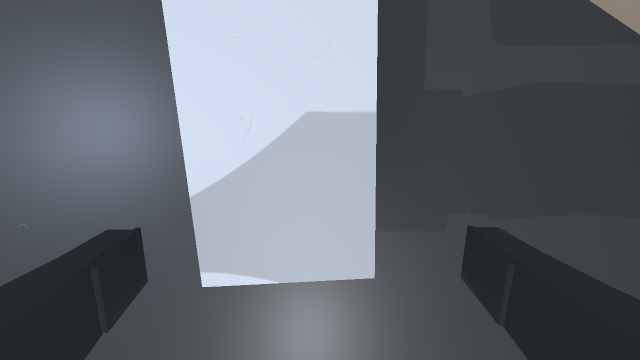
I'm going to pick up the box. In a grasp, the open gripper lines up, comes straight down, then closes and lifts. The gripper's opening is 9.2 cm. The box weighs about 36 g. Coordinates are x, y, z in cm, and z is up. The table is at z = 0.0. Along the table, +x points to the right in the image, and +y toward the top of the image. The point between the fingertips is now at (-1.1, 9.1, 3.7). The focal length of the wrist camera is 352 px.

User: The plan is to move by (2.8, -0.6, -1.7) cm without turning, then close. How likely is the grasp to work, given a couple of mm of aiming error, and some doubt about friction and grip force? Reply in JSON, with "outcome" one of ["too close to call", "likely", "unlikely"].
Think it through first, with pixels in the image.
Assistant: Open fingertips: (252, 244) and (518, 242)
Their height above the table: 2.1 cm
Way in: a finger hits the box at (245, 283).
Answer: {"outcome": "unlikely"}
